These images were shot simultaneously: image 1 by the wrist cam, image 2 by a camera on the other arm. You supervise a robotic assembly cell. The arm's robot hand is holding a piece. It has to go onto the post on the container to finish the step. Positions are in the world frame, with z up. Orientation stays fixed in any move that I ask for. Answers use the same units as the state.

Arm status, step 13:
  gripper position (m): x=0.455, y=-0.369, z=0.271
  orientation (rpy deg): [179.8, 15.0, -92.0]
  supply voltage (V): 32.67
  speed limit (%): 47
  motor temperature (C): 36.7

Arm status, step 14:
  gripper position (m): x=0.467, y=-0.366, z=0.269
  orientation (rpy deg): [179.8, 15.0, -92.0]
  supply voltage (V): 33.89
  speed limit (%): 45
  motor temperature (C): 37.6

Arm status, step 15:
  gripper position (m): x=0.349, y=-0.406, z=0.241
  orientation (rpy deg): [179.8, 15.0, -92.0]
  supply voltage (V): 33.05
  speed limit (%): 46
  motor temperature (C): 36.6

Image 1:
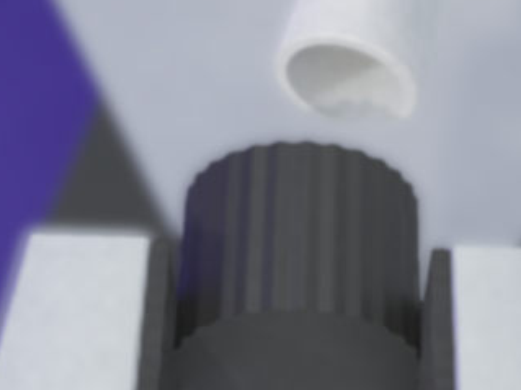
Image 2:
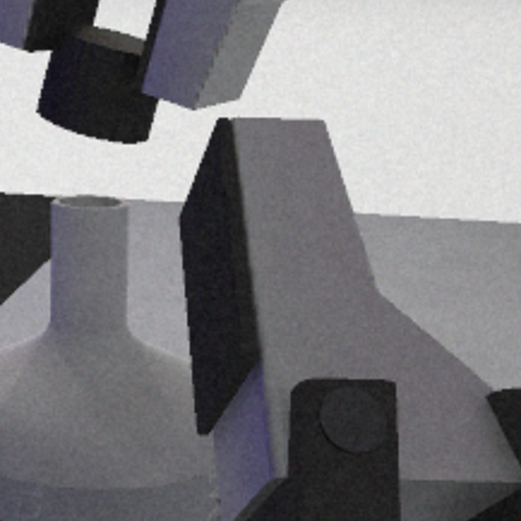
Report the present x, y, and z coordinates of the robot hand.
x=0.349, y=-0.406, z=0.241

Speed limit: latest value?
46%
